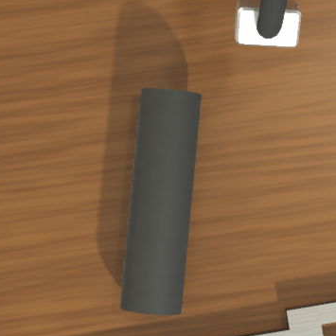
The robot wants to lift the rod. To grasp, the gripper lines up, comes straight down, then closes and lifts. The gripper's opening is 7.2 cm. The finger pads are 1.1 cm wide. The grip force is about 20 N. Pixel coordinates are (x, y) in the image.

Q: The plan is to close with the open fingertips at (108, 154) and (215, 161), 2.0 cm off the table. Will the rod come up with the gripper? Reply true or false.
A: true
